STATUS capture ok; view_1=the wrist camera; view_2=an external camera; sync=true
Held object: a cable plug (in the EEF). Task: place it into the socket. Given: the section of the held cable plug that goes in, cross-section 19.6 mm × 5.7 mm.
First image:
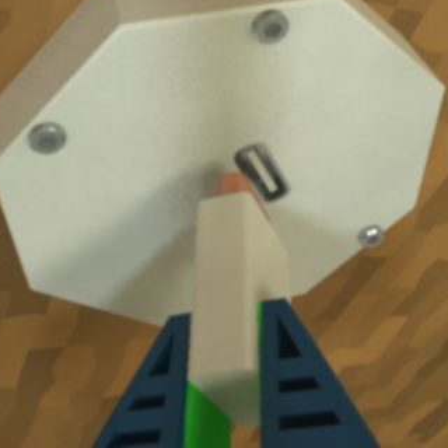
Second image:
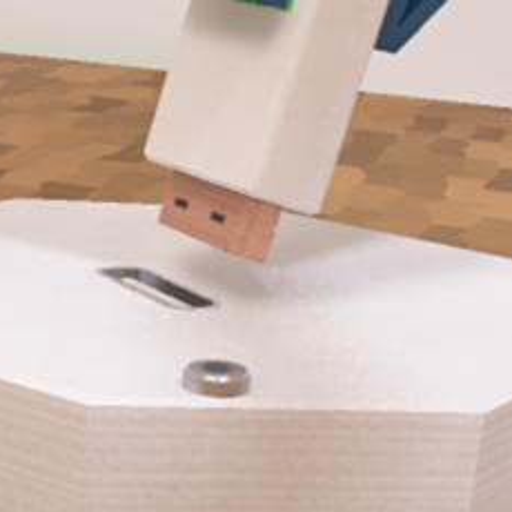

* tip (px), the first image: [244, 198]
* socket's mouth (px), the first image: [263, 174]
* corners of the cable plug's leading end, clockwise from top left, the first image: [215, 175], [241, 169], [271, 219], [247, 224]
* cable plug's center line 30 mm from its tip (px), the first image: [245, 343]
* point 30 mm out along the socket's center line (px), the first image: [308, 294]
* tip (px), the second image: [209, 242]
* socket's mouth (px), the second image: [156, 287]
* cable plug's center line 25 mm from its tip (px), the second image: [273, 40]
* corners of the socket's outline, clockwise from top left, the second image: [95, 269], [137, 267], [221, 305], [178, 309]
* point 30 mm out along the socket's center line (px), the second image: [174, 36]
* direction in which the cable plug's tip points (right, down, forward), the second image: [-0.30, 0.93, 0.22]
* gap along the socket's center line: 6 mm
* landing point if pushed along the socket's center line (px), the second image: [205, 290]
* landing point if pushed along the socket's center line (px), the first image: [237, 177]
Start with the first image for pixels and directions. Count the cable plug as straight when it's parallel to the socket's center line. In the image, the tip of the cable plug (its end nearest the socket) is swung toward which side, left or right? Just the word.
right
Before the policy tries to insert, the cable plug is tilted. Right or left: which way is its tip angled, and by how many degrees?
Right, 16 degrees
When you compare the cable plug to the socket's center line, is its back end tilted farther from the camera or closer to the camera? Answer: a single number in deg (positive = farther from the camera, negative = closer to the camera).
2
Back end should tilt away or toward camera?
toward
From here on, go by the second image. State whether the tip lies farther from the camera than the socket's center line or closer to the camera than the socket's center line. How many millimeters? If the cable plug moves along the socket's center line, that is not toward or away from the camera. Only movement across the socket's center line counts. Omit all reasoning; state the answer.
0 mm
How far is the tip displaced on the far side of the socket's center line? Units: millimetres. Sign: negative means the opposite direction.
0
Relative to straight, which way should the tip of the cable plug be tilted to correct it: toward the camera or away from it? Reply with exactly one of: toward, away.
away
